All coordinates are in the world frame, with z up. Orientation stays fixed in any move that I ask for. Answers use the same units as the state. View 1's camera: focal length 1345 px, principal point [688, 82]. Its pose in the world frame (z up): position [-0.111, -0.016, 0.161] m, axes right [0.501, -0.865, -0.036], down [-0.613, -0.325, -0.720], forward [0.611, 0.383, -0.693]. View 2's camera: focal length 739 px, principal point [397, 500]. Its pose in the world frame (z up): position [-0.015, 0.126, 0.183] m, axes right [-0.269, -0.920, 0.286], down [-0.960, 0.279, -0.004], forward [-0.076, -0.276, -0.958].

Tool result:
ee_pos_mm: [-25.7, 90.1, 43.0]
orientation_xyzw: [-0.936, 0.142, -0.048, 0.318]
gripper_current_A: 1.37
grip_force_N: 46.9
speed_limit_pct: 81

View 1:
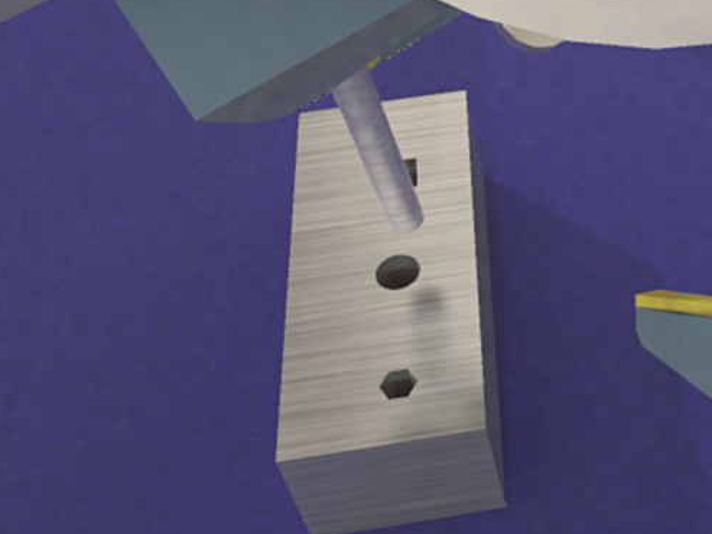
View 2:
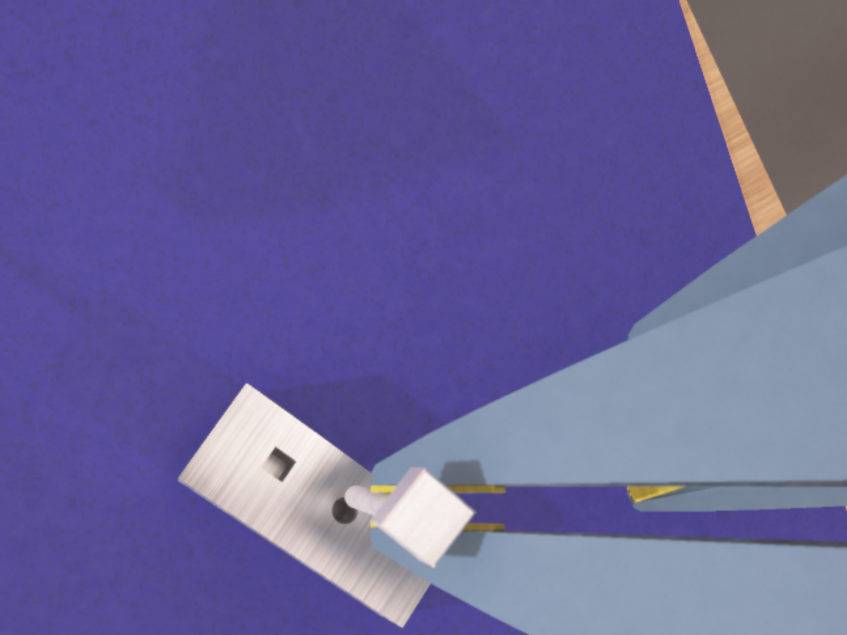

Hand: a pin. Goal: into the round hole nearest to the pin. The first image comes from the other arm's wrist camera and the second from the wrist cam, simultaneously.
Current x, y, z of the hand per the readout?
[-25.7, 90.1, 43.0]
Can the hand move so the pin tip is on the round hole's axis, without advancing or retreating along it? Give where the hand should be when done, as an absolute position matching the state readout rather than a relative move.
[-28.8, 91.5, 43.0]
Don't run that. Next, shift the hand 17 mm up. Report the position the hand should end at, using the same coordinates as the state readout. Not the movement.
[-25.7, 90.1, 60.0]
